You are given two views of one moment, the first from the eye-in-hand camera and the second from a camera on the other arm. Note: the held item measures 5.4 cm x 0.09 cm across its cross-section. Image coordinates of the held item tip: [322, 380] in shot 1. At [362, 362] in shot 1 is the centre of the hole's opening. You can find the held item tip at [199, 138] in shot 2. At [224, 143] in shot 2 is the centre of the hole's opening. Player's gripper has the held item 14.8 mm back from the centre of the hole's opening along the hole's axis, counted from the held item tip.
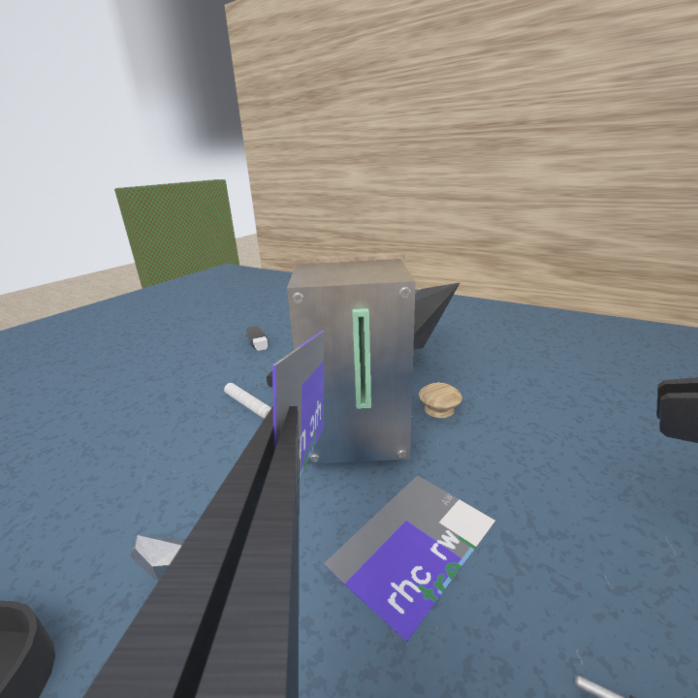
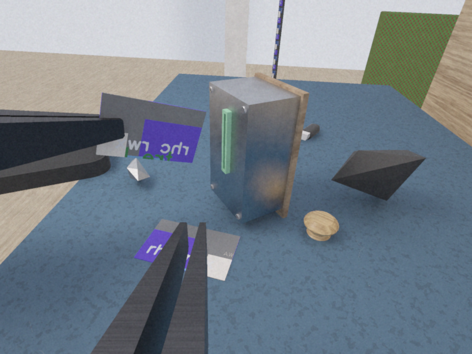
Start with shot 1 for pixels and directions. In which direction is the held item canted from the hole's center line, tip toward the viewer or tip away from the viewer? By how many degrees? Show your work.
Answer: Tip at [322, 380]
50 mm back along its center line: [301, 410]
If it were straight, that would be at [319, 441]
The difference has a component of 27.4 px toward the viewer
At about 1.96 px/mm, that's 27.4 / 1.96 = 14.0 mm
Its rear end leans asin(14.0 / 50) = 16° that way, so its tip points away from the viewer
Final answer: 16° away

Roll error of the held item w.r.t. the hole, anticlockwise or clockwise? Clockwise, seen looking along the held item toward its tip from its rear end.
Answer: clockwise

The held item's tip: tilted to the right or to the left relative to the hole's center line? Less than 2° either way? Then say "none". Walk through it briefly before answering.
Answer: Tip at [322, 380]
50 mm back along its center line: [301, 410]
If it were straight, that would be at [319, 441]
The difference has a component of 16.2 px to the left
At about 2.4 px/mm, that's 16.2 / 2.4 = 6.8 mm
Its rear end leans asin(6.8 / 50) = 8° that way, so its tip points to the right
Final answer: right

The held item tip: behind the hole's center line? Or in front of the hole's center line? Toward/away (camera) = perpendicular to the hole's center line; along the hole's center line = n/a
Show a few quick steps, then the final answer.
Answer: Shot 1: tip at [322, 380], hole at [362, 362]
Shot 2: tip at [199, 138], hole at [224, 143]
Let g be the gap along the axis, d the offset away from shot 1's camera, and s the offset to the right in shot 1
s ≈ -22.3 mm
In shot 1 it looks 6.6 mm out along the axis: 0.47 g + 0.88 d + 0.09 s = 6.6
In shot 2 it looks 22.0 mm out along the axis: 0.9 g + 0.22 d - 0.37 s = 22.0
Solving: g = 14.8 mm, d = 1.9 mm
Final answer: behind
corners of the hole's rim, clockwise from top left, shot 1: [358, 317], [363, 316], [366, 404], [361, 404]
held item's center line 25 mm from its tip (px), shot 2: [173, 134]
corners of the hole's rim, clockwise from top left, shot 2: [223, 113], [225, 114], [224, 170], [222, 168]
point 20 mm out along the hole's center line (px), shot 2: [204, 147]
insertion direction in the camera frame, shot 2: [0.86, -0.25, 0.44]
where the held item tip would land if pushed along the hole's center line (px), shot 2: [213, 135]
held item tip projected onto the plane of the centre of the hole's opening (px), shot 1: [323, 367]

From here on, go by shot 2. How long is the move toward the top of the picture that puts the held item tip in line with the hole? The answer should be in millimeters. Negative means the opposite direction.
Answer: -9.5

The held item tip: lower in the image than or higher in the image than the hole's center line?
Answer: higher
